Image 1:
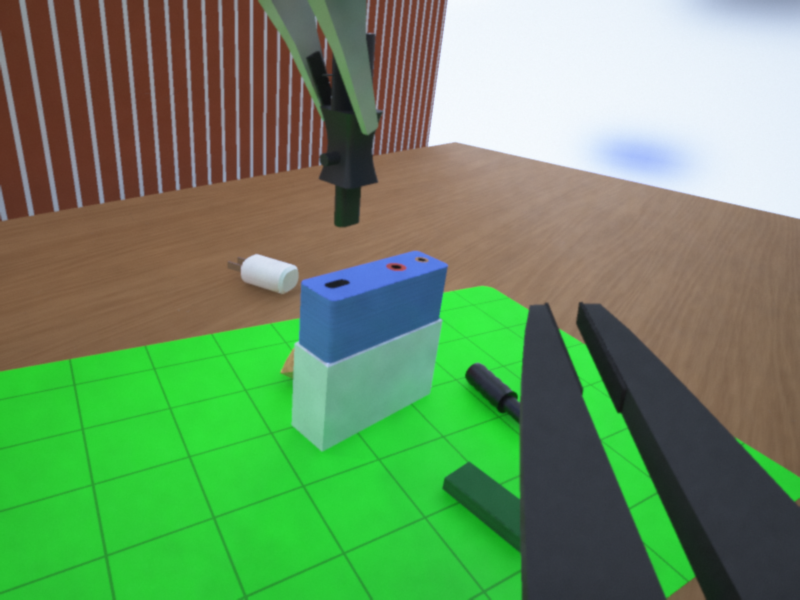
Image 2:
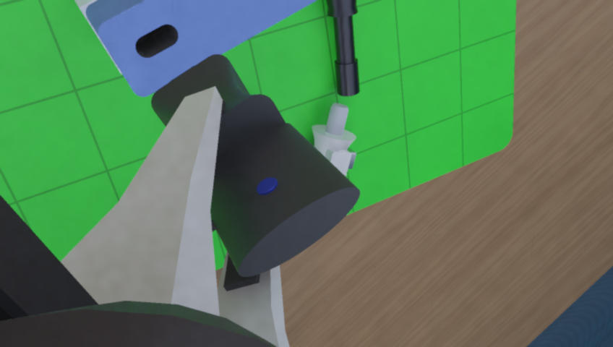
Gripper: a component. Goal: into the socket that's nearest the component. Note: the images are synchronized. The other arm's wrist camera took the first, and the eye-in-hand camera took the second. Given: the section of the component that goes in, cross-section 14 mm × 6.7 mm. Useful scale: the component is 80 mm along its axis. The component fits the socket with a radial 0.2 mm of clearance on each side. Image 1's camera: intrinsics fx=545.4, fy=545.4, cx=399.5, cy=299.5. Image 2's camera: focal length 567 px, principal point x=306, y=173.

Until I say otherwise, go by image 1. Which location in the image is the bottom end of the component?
x=346, y=223

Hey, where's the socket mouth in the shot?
x=337, y=283

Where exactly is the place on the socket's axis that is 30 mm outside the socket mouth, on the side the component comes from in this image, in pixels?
x=341, y=226

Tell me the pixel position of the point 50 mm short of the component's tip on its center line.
x=351, y=111

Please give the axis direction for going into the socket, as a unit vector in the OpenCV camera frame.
[-0.11, 0.89, 0.43]

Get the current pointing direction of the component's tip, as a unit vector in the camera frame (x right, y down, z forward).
[-0.09, 0.88, 0.46]

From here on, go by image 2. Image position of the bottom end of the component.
x=188, y=82

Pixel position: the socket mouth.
x=157, y=41

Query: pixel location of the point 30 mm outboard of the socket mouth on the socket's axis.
x=180, y=64

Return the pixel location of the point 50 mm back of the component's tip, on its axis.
x=242, y=155

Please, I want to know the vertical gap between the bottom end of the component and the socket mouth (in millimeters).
32.9 mm

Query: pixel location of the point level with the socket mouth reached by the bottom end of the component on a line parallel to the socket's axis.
x=161, y=54

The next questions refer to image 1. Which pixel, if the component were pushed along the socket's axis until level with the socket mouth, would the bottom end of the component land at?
x=341, y=287

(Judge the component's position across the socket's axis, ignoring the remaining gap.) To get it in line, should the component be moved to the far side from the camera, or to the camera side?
To the far side from the camera, 3.9 mm.

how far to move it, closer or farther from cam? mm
farther, 3.9 mm

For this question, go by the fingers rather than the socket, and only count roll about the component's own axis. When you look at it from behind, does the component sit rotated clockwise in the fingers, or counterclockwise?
counterclockwise

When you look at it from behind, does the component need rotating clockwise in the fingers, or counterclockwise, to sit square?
clockwise

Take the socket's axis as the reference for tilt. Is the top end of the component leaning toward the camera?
Yes

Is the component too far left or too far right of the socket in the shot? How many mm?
Right, 2.4 mm

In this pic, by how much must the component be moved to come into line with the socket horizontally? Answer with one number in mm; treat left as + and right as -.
+2.4 mm

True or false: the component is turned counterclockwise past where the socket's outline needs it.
True

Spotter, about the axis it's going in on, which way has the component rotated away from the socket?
Counterclockwise

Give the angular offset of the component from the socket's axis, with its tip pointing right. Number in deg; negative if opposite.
1.7

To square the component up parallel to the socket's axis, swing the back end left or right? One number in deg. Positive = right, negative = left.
1.7

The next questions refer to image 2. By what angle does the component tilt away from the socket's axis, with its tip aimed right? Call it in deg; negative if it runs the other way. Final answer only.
2.1

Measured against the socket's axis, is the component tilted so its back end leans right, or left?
Left
